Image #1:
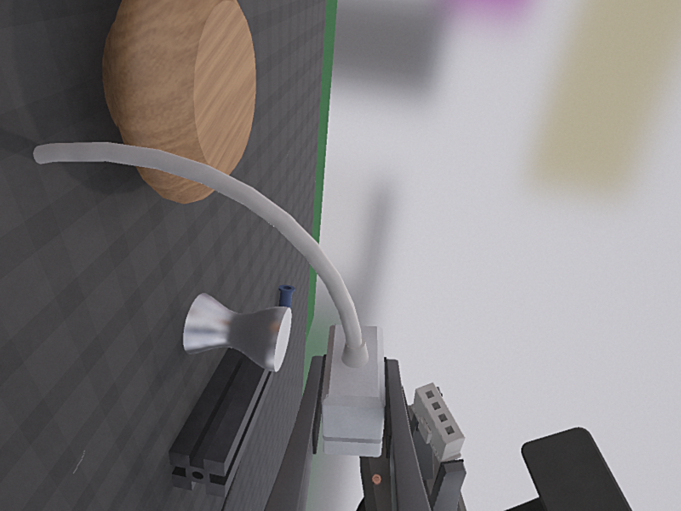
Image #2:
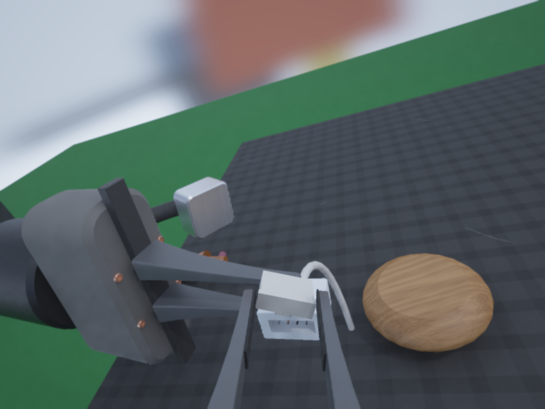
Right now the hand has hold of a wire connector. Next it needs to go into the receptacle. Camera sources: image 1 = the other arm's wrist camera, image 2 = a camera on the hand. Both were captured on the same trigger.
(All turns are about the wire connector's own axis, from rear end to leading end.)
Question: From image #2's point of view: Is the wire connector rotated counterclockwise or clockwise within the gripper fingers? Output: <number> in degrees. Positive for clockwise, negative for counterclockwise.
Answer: +13
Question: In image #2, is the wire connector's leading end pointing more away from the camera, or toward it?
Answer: away
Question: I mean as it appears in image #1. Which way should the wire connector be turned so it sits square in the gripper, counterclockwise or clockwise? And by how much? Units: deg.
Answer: clockwise, 13°
